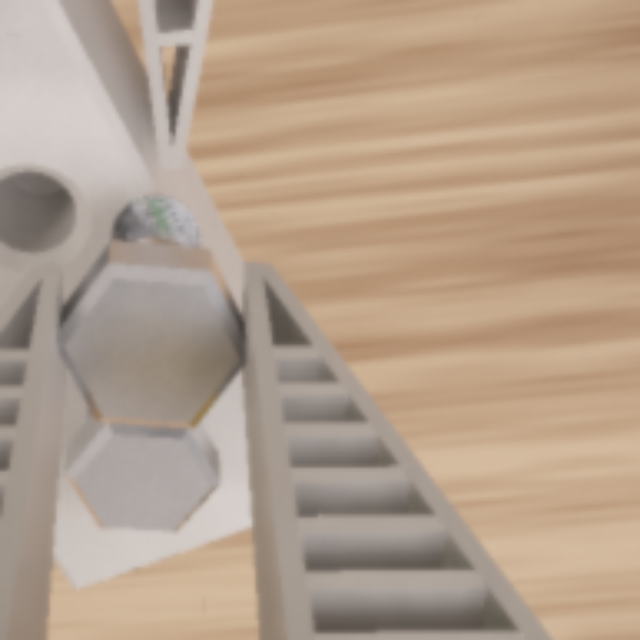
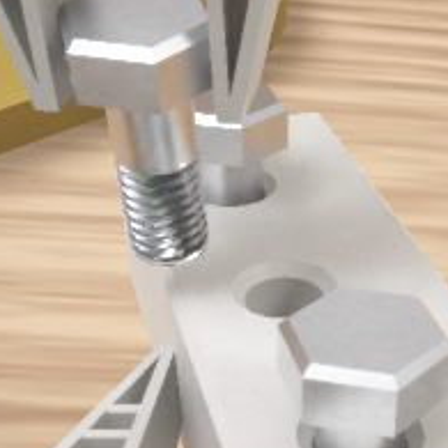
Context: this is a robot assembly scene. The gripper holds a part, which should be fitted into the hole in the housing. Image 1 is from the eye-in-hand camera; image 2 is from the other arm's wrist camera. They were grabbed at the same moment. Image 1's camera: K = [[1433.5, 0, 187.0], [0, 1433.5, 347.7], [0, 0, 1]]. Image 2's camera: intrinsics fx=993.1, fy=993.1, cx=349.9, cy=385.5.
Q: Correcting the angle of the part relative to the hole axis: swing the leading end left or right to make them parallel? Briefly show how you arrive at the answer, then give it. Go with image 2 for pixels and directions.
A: Leading end at (170, 242)
30 mm back along its center line: (142, 58)
If it were straight, that would be at (151, 42)
The difference has a component of 7.3 px left
At about 7.87 px/mm, that's 7.3 / 7.87 = 0.9 mm
Its rear end leans asin(0.9 / 30) = 2° that way, so its leading end points right
=> left
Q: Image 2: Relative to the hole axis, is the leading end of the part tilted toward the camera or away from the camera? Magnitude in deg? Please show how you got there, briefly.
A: If it were straight, the part would be seen about 60° from end-on
It's seen about 51° from end-on
Its rear end leans 60 - 51 = 9° toward the camera, so its leading end points away from the camera
=> away, 9°
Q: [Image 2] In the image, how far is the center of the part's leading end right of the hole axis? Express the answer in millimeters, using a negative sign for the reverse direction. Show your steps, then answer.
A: Leading end at (170, 242), hole at (284, 288)
Gap along the axis ≈ 7.4 mm
Pushed straight in, it lands at (174, 284)
Its miss has a component of 109.8 px left
Scale that way ≈ 6.53 px/mm
Offset = 109.8 / 6.53 = 16.8 mm
=> -16.8
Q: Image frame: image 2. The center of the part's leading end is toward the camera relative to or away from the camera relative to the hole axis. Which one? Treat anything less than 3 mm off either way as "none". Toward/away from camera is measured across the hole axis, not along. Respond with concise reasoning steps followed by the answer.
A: Image 2: leading end at (170, 242), hole at (284, 288)
Image 1: leading end at (155, 235), hole at (29, 219)
Let g be the gap along the axis, d the offset away from image 2's camera, and s the offset to the right in image 2
s ≈ -16.8 mm
In image 2 it looks 6.9 mm out along the axis: 0.84 g + 0.54 d + 0.04 s = 6.9
In image 1 it looks -0.7 mm out along the axis: 0.48 g + 0.8 d + 0.37 s = -0.7
Solving: g = 7.5 mm, d = 2.4 mm
=> none
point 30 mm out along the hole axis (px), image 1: (9, 341)
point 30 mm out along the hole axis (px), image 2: (281, 101)
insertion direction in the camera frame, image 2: [-0.03, 0.78, 0.62]
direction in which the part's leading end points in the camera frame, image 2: [-0.02, 0.68, 0.73]
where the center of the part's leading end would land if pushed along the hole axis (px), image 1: (155, 208)
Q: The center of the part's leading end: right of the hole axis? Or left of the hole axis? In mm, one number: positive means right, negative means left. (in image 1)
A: +16.6
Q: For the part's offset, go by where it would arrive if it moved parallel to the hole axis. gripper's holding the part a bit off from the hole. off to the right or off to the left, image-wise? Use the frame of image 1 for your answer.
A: to the right
